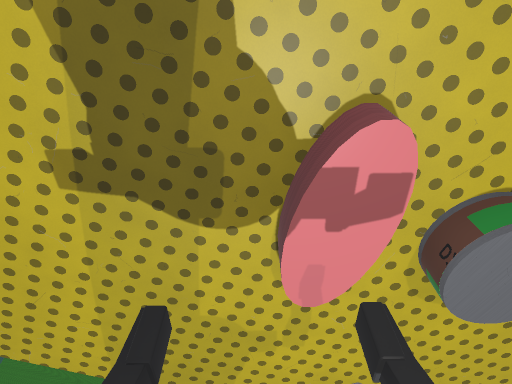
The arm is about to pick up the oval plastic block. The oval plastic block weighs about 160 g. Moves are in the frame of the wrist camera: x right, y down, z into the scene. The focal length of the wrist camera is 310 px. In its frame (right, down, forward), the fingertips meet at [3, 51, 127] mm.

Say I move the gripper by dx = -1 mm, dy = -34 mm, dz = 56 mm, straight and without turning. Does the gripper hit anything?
Yes

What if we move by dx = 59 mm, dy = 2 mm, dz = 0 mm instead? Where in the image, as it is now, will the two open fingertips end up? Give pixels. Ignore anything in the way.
[312, 323] and [499, 320]

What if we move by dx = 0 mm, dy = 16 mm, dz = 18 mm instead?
[180, 335] and [344, 333]

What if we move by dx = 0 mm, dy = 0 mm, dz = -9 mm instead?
[163, 326] and [364, 323]

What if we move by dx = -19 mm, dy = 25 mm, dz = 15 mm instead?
[138, 358] and [305, 356]
